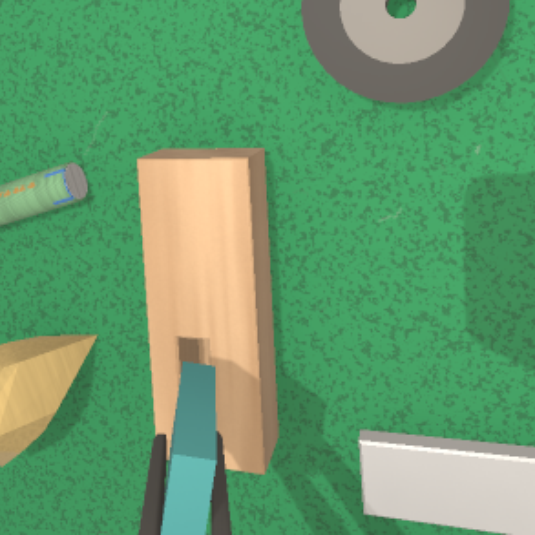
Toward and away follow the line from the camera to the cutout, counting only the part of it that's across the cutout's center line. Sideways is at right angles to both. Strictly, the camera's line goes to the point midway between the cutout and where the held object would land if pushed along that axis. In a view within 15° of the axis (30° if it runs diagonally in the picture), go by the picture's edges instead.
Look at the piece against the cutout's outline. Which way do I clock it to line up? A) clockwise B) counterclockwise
B
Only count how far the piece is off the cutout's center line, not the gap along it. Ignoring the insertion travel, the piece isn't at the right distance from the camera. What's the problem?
It's too close to the camera.
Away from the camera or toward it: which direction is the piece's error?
Toward the camera.
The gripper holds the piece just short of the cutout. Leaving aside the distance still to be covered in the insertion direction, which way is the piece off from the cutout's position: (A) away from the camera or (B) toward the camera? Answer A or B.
B
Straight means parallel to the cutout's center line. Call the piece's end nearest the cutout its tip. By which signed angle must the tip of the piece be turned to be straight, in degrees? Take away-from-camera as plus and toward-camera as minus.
-12.6°
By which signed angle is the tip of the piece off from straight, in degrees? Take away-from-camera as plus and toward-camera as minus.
+12.6°
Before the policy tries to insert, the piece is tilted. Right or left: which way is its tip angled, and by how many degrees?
Left, 13.2 degrees
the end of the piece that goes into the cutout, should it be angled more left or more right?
right
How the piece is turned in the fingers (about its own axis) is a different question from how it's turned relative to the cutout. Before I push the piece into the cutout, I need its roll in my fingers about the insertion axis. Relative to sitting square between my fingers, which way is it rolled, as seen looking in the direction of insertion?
Clockwise
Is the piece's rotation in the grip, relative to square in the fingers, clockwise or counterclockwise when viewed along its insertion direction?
Clockwise
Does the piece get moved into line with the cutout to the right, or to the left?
left
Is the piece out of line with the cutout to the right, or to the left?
right
